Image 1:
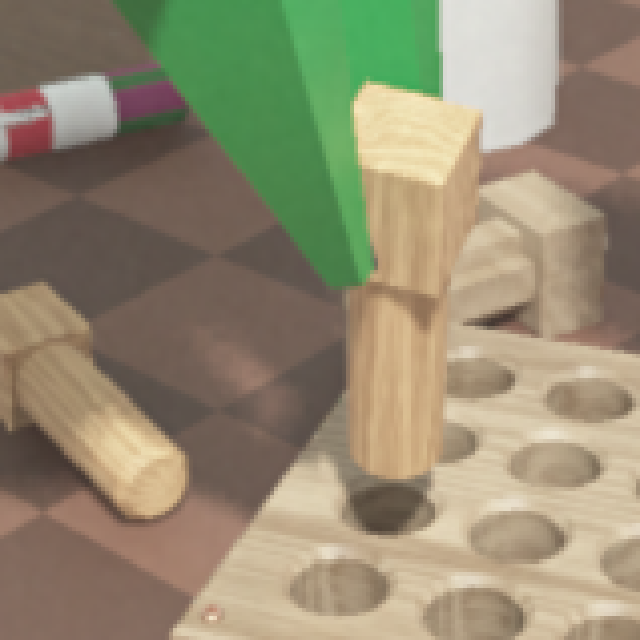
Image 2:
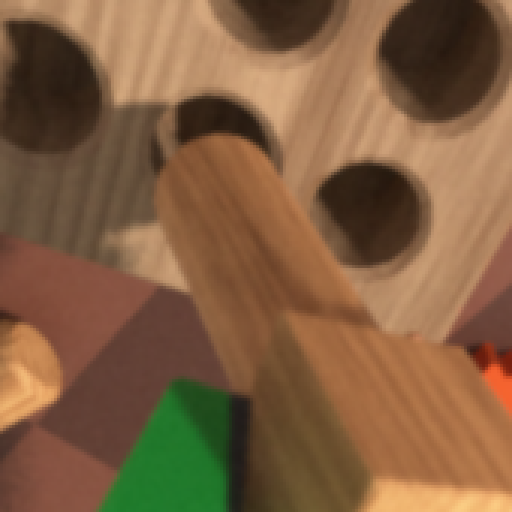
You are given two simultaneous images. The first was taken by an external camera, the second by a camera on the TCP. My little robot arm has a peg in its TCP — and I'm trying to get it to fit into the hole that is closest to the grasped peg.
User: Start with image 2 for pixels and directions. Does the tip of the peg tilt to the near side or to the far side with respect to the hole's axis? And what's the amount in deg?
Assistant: Far side, 2°
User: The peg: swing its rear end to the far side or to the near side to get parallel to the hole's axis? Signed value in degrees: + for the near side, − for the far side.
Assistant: -2
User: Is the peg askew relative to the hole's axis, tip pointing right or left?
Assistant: Left
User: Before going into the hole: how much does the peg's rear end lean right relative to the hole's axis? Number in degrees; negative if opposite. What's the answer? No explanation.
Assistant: 14
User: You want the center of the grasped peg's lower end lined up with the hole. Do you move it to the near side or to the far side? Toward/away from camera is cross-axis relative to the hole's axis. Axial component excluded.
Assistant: Far side
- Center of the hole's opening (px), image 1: (388, 503)
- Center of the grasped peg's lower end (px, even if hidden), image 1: (395, 450)
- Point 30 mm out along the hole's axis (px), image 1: (387, 368)
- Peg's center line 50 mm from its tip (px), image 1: (400, 254)
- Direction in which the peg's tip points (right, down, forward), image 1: [-0.01, 0.76, 0.65]
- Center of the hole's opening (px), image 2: (211, 163)
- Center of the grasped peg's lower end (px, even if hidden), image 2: (214, 192)
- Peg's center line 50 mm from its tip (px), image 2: (329, 402)
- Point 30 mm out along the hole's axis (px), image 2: (210, 268)
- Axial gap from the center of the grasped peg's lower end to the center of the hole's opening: 12.3 mm
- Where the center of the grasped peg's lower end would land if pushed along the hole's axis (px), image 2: (214, 153)
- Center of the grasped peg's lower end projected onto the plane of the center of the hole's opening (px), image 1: (396, 505)
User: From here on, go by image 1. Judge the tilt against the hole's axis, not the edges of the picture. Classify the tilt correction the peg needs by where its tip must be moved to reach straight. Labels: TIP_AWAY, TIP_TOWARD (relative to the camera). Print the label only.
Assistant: TIP_TOWARD
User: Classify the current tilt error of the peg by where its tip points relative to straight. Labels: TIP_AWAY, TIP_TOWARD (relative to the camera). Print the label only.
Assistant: TIP_AWAY
